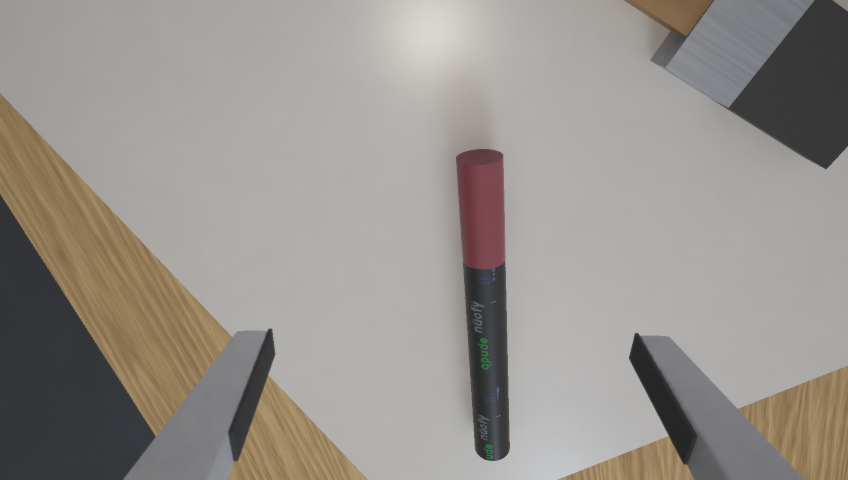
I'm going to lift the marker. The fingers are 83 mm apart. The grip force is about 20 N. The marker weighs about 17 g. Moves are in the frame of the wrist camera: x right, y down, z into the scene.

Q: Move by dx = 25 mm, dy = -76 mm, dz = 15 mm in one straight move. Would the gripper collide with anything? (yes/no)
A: no

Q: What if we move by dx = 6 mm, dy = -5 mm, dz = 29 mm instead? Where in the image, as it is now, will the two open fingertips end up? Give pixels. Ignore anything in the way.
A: (322, 305) and (613, 309)

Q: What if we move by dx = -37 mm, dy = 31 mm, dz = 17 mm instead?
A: (150, 448) and (467, 451)

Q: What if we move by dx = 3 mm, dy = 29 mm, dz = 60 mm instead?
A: (329, 395) and (572, 397)

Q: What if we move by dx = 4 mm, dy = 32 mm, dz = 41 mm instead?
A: (324, 422) and (594, 424)

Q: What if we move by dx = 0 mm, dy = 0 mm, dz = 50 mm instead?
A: (316, 312) and (573, 316)

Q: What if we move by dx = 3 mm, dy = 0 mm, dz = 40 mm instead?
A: (321, 317) and (593, 320)

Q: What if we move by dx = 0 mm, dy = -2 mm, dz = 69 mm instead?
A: (326, 301) and (559, 304)
